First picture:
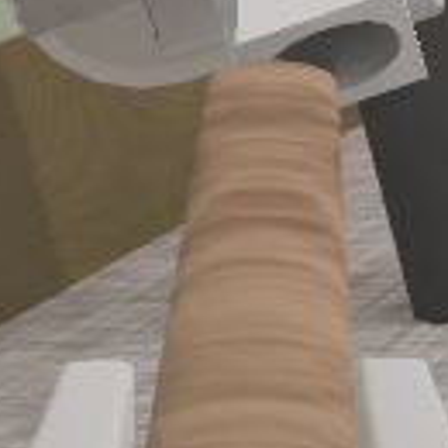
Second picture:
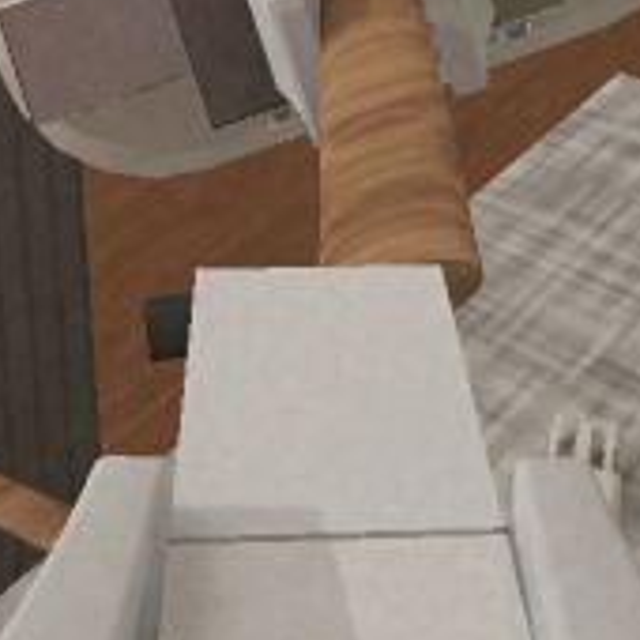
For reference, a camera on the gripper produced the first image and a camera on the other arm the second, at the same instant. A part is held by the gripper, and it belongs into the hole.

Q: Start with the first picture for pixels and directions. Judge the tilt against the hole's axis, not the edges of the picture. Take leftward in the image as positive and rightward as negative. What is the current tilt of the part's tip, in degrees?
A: -2°
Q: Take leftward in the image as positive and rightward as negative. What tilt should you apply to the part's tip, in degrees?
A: 2°
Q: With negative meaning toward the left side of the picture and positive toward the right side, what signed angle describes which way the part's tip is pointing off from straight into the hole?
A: +2°
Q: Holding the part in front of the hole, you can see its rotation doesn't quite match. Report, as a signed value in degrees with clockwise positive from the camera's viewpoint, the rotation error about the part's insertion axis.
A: +19 degrees
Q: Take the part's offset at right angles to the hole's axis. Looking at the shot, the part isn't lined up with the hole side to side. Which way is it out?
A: Left
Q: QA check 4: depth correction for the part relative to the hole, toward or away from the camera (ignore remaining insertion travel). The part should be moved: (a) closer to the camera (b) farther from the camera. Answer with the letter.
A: a
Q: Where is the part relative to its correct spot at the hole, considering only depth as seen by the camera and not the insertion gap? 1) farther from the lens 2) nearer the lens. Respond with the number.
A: 1
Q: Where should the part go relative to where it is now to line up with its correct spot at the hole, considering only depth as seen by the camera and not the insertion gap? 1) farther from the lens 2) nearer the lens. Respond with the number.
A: 2
